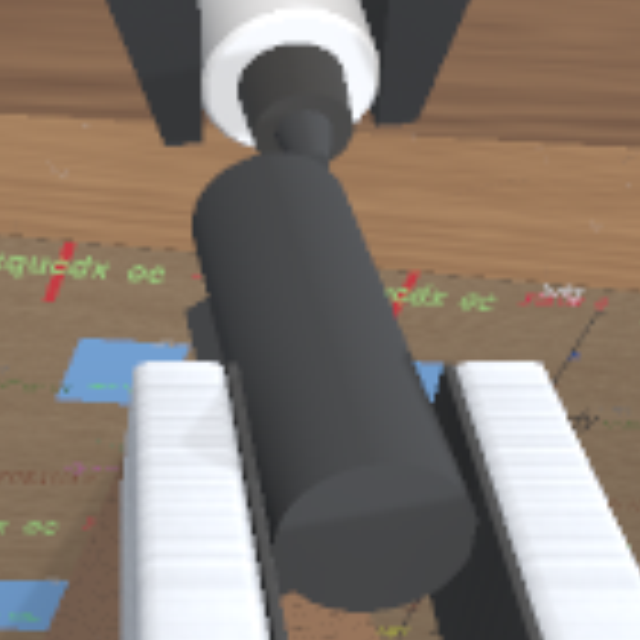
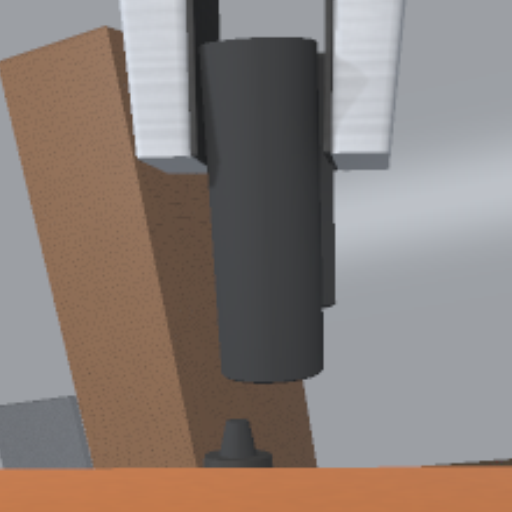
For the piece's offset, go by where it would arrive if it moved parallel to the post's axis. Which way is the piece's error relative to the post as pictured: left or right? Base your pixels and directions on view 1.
Left
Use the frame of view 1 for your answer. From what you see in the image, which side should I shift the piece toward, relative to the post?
The right
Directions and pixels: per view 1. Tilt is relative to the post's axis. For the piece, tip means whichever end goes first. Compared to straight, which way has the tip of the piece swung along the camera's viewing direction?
Away from the camera
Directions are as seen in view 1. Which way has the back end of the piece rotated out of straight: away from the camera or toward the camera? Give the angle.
Toward the camera, 7°
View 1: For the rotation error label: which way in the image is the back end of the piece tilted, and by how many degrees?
Right, 3°
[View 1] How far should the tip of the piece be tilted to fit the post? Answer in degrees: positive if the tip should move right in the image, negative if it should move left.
+3°
